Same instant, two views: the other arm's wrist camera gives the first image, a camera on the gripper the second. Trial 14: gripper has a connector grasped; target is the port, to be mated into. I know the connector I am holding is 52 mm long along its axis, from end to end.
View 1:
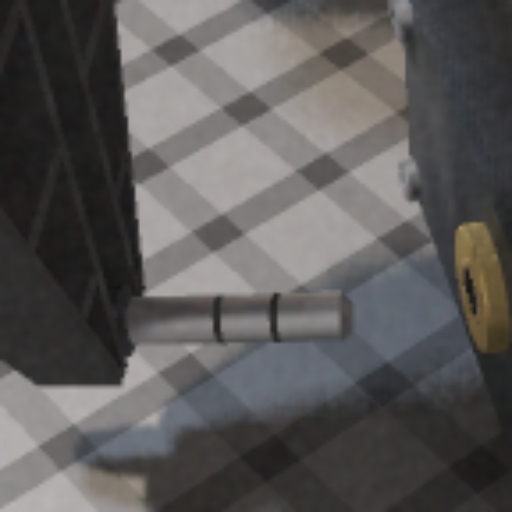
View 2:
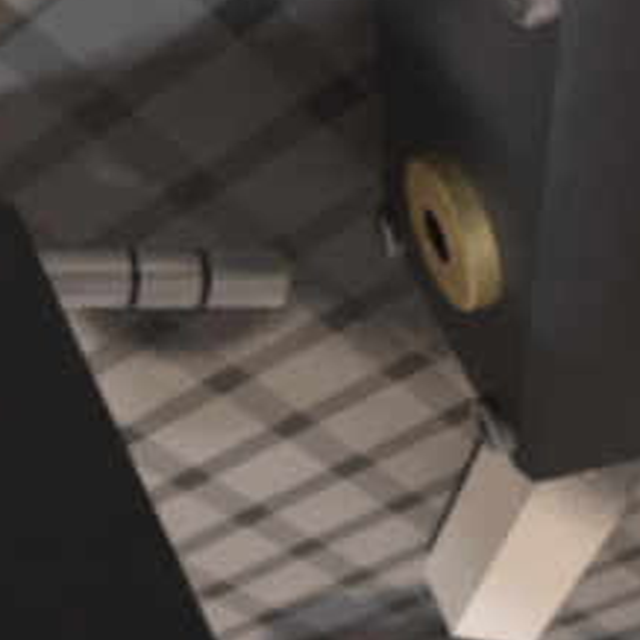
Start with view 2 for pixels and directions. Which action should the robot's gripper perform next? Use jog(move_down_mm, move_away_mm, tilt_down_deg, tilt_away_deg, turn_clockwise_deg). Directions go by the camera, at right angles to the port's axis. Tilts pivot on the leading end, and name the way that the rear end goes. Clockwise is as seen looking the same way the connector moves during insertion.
jog(0.0, 0.0, 15, 13, 0)
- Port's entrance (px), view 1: (470, 290)
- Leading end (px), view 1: (350, 316)
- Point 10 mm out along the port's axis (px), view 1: (395, 306)
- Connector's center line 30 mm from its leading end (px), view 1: (127, 321)
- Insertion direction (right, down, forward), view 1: [0.97, -0.21, 0.08]
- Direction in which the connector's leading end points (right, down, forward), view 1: [0.98, 0.00, -0.20]
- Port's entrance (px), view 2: (436, 235)
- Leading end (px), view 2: (285, 277)
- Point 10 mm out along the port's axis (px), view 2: (341, 261)
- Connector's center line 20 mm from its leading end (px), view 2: (101, 277)
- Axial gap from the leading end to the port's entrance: 15.9 mm
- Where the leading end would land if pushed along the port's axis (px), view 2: (436, 235)
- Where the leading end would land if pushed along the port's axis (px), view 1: (470, 290)
